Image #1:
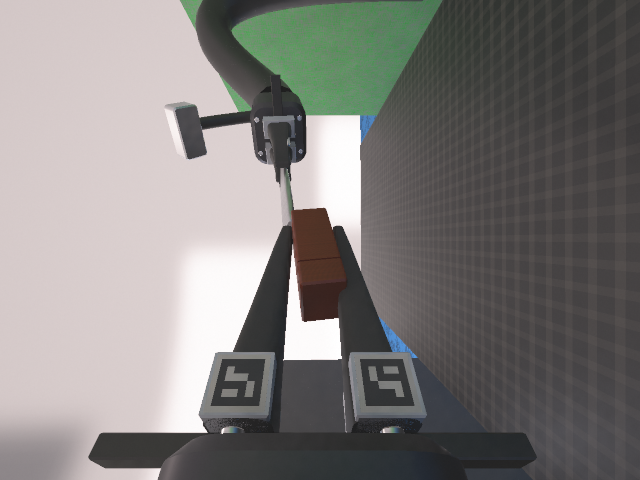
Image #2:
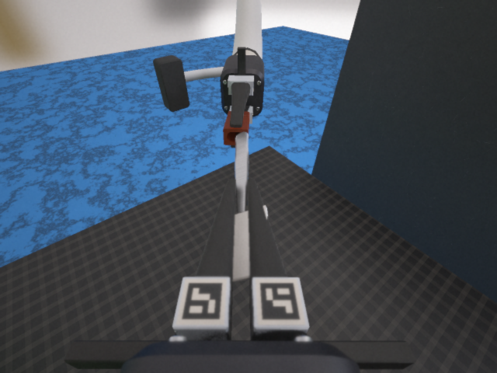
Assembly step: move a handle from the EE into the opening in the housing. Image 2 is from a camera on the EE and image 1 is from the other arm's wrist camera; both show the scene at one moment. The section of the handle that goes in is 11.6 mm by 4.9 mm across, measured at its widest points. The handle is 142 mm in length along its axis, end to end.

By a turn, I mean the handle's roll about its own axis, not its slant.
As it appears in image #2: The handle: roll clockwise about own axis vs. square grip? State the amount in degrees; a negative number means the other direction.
-24
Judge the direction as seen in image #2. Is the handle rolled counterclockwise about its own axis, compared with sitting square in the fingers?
Yes
